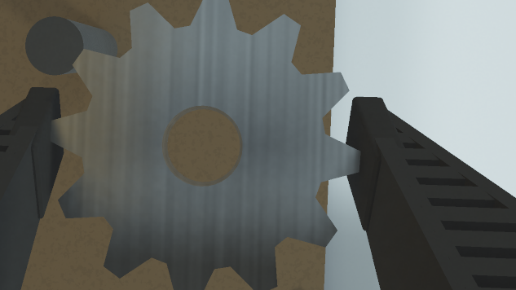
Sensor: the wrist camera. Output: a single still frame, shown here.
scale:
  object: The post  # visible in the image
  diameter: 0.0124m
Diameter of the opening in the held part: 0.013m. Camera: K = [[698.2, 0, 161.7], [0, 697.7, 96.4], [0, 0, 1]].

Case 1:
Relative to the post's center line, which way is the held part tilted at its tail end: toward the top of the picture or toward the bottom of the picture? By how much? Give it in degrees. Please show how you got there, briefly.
Leading end at (203, 145)
10 mm back along its center line: (202, 145)
If it were straight, that would be at (204, 153)
The difference has a component of 7.3 px toward the top of the picture
At about 6.05 px/mm, that's 7.3 / 6.05 = 1.2 mm
Its tail end leans asin(1.2 / 10) = 7° that way, so its leading end points toward the bottom of the picture
Final answer: up, 7°

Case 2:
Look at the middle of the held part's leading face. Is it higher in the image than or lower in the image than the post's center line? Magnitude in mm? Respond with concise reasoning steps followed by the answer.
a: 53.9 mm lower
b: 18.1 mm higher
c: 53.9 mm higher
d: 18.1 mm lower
Leading end at (203, 145), post at (54, 45)
Gap along the axis ≈ 21.6 mm
Pushed straight on, it lands at (202, 132)
Its miss has a component of 86.2 px toward the bottom of the picture
Scale that way ≈ 4.76 px/mm
Offset = 86.2 / 4.76 = 18.1 mm
Final answer: d
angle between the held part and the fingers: 33°
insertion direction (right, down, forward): [0.05, -0.06, 1.00]
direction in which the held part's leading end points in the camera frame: [0.08, 0.06, 0.99]
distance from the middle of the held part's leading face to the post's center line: 36.0 mm
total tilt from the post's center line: 7°
